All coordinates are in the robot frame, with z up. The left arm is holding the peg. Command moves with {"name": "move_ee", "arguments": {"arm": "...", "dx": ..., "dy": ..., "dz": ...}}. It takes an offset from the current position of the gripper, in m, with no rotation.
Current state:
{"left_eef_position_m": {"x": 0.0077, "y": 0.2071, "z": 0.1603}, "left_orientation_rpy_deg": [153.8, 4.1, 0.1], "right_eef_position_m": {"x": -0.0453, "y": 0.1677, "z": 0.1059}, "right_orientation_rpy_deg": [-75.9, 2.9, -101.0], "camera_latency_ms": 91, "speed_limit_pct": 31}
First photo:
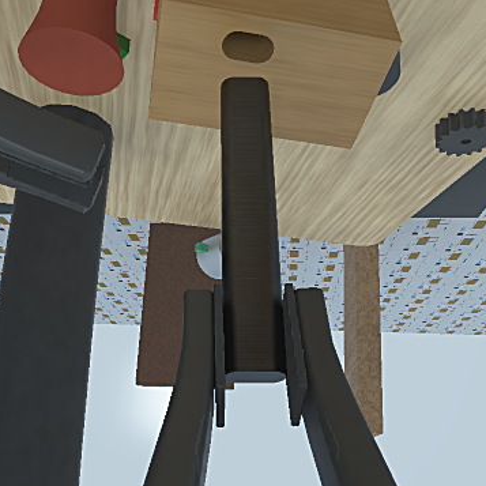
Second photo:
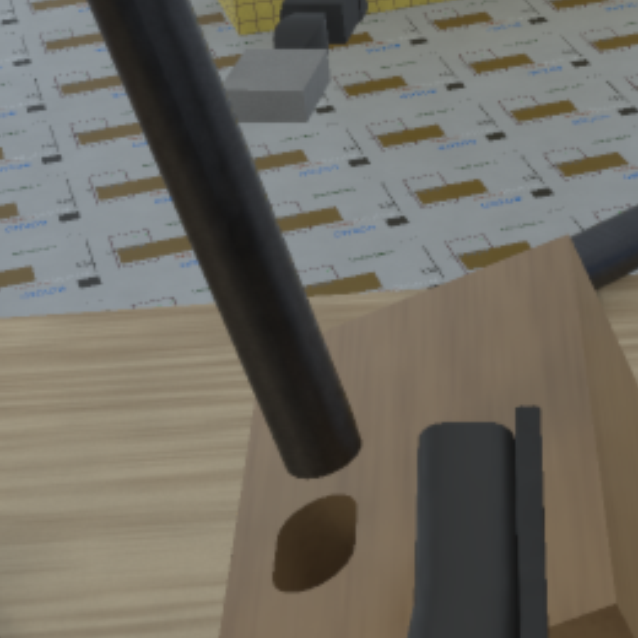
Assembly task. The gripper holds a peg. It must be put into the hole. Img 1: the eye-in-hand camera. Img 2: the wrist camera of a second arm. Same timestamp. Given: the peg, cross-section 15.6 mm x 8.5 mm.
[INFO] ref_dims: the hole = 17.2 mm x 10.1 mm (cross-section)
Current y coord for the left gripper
0.2071 m
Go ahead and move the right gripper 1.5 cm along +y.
{"name": "move_ee", "arguments": {"arm": "right", "dx": 0.0000, "dy": 0.0150, "dz": 0.0000}}
